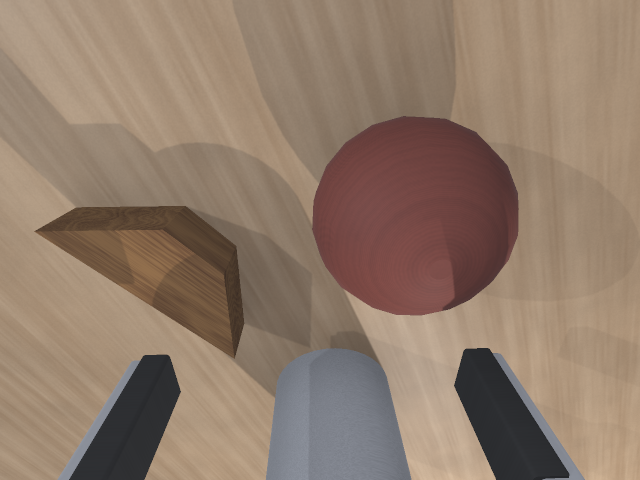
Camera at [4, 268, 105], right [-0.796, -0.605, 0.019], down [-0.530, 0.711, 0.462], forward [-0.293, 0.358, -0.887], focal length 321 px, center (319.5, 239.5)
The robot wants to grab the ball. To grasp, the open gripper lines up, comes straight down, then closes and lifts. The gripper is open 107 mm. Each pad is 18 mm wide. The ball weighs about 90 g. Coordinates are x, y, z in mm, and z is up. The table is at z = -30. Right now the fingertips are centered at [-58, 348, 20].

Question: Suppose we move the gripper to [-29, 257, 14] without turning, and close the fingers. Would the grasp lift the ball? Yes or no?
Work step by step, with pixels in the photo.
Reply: Open fingertips: [234, 121] and [631, 117]
Their height above the table: 44 mm
Way in: clear.
The fingers overlap it by 11 mm from their tips.
They meet a corner or a slope.
That's too steep for friction to hold.
Answer: No

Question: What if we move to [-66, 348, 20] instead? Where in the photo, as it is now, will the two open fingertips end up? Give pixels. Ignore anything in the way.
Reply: [195, 382] and [472, 376]

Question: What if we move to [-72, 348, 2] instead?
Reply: [222, 353] and [463, 348]
